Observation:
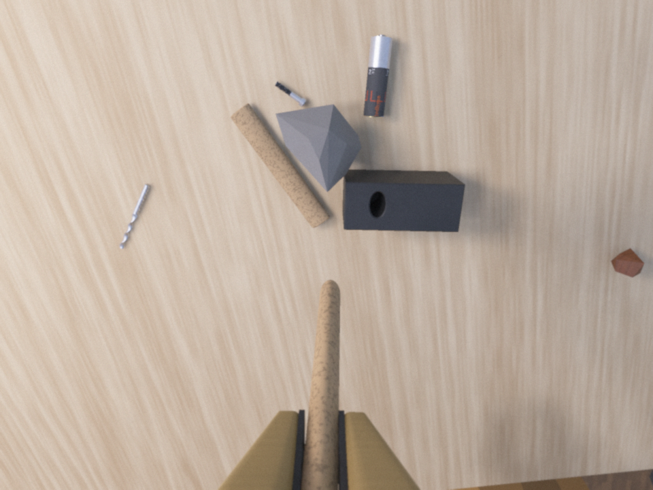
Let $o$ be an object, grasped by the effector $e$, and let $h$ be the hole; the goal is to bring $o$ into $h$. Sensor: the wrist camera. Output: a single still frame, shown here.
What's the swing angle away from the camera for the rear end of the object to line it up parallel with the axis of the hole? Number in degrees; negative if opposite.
-3.6

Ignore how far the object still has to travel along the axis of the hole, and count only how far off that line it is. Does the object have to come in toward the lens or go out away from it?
in

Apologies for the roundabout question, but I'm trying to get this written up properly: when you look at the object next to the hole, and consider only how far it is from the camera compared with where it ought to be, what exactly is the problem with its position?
It's too far from the camera
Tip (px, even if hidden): (330, 294)
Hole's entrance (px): (377, 205)
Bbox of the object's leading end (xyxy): [321, 280, 339, 308]
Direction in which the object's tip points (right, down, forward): [0.04, -0.42, 0.91]
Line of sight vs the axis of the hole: 17.1°
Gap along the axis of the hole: 90.1 mm
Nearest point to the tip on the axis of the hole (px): (398, 259)
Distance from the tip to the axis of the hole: 35.8 mm
